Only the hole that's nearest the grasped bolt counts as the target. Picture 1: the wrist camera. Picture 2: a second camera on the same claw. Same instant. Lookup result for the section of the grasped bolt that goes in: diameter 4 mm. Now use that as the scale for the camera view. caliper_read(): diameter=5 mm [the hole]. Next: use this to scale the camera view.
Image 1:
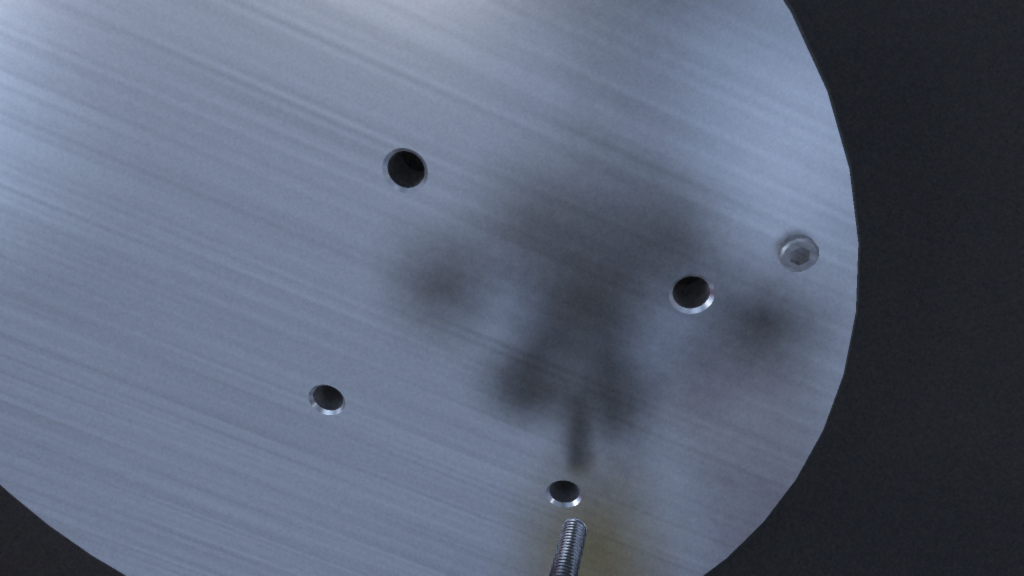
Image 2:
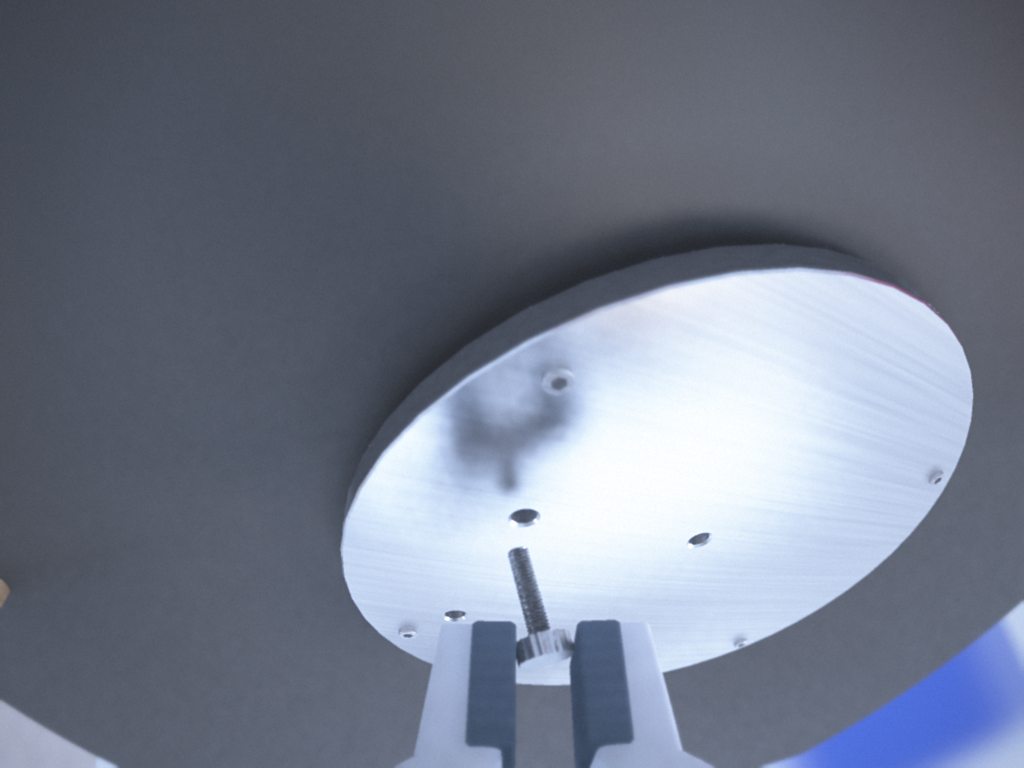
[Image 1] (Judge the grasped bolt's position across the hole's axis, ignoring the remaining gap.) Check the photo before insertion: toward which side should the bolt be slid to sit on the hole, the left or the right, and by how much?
The left, 2 mm
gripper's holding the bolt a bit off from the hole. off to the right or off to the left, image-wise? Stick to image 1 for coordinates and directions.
to the right
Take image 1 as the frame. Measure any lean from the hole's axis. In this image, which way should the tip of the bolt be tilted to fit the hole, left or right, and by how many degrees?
Left, 7 degrees
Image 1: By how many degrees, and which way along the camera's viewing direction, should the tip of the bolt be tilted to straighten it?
8° toward the camera
